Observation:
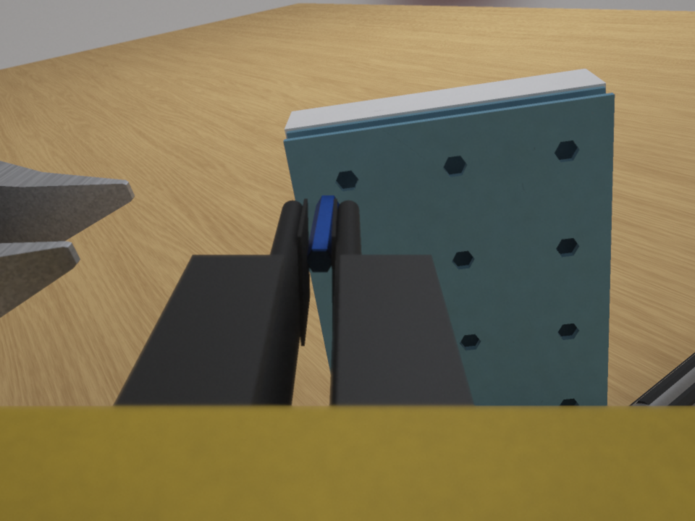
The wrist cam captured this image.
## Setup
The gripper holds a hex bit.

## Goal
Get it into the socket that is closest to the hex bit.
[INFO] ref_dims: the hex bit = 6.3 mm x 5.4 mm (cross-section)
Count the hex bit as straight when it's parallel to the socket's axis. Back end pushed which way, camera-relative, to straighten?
Away from the camera.
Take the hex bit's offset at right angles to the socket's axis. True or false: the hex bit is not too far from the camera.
False
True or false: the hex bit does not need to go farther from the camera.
True
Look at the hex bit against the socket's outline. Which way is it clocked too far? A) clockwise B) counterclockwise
A
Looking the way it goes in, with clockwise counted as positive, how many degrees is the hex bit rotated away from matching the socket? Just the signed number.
+9
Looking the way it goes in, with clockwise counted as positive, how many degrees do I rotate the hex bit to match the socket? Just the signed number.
-9
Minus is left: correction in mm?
4 mm
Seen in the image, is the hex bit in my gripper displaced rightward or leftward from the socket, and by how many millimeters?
Leftward, 4 mm
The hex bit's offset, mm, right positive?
-4 mm
